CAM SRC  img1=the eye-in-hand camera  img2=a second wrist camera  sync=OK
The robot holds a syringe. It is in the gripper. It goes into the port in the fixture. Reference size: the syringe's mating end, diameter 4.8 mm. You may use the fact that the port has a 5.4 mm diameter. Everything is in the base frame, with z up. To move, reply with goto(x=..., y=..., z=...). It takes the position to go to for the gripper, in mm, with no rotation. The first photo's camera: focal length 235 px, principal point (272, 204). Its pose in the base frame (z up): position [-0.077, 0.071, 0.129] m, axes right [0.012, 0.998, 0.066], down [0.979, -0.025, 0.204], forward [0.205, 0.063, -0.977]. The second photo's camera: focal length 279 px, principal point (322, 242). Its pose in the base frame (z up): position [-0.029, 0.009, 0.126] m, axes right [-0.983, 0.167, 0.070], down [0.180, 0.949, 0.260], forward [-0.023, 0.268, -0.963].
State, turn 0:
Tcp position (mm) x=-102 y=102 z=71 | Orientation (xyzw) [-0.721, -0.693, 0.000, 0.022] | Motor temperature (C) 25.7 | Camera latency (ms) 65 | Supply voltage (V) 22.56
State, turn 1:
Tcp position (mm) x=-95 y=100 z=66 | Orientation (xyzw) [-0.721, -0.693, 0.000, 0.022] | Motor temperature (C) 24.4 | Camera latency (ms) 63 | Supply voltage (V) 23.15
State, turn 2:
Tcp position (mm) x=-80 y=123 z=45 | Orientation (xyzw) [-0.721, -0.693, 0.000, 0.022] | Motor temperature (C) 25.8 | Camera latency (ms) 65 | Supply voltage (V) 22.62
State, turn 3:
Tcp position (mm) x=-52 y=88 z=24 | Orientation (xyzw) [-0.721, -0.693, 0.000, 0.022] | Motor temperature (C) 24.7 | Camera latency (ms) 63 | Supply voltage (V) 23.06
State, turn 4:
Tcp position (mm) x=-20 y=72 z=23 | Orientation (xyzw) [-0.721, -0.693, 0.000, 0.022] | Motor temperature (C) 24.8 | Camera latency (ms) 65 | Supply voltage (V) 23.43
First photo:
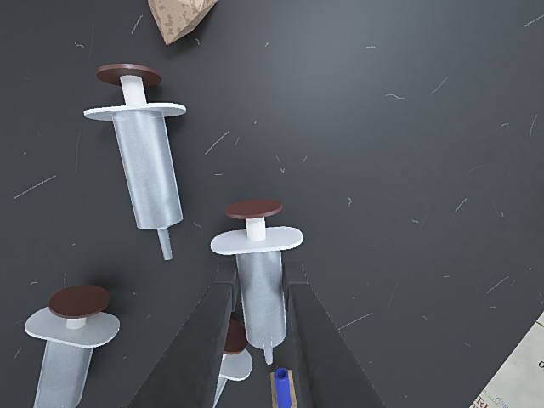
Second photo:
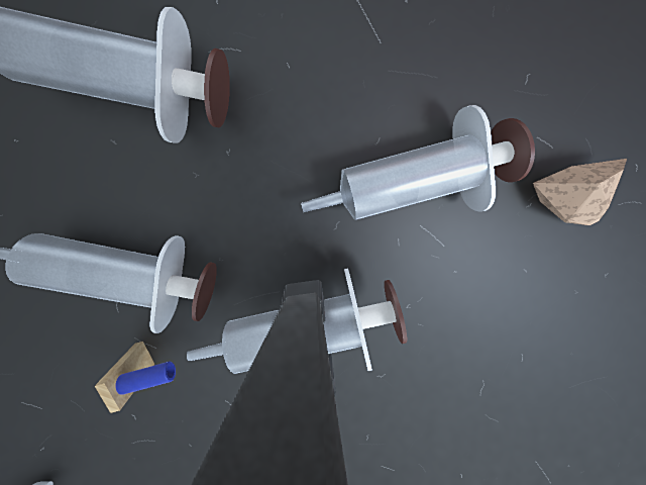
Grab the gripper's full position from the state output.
x=-20 y=72 z=23

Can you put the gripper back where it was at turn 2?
goto(x=-80, y=123, z=45)

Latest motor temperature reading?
24.8 C

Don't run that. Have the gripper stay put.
goto(x=-20, y=72, z=23)

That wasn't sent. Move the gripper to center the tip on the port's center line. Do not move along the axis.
goto(x=-20, y=78, z=21)
